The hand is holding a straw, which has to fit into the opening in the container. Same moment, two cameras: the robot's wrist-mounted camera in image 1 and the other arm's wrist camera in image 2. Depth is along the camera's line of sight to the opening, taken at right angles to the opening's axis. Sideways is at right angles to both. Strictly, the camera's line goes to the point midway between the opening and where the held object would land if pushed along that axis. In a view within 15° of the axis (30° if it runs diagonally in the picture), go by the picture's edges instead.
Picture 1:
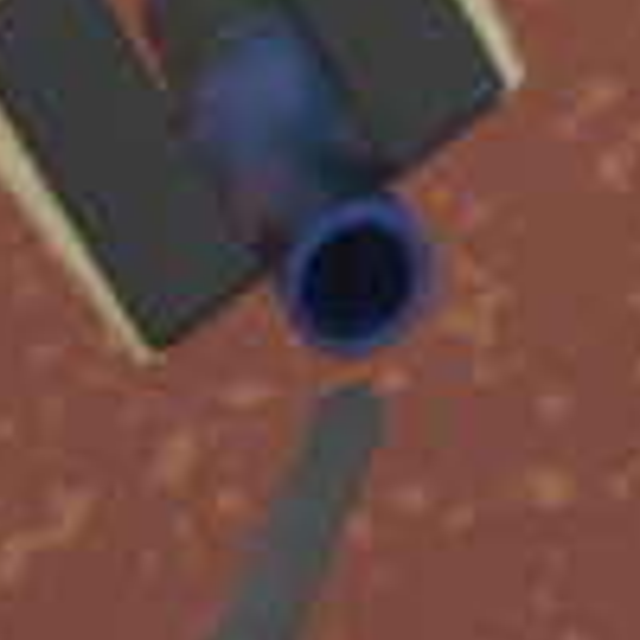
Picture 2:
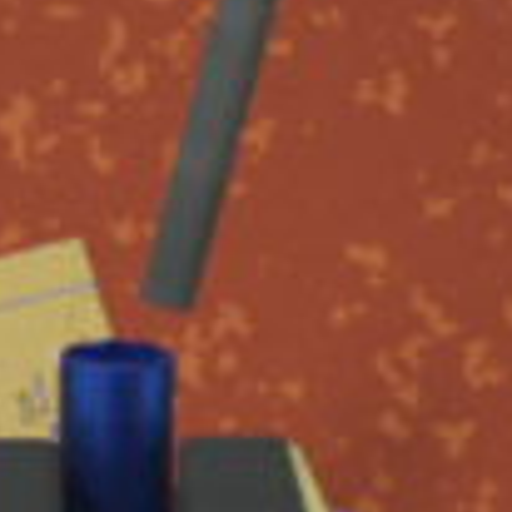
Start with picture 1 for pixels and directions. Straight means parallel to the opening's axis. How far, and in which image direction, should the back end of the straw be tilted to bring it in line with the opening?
13° to the right
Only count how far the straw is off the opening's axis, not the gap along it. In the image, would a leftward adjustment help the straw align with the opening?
No
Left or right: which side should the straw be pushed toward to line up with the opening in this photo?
right
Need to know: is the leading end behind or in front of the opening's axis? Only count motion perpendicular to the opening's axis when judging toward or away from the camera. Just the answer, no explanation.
Behind
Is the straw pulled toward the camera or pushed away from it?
pushed
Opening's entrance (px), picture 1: (356, 282)
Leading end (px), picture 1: (349, 418)
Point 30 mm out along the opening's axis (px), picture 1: (415, 393)
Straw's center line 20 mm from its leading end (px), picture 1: (310, 507)
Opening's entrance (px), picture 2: (116, 351)
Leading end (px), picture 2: (166, 301)
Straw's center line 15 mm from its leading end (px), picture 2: (206, 150)
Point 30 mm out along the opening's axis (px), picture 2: (119, 16)
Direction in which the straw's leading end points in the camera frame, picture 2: [-0.22, 0.92, 0.33]
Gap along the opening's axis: 0.0031 m
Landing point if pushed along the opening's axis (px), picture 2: (165, 333)
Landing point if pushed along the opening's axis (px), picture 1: (343, 406)
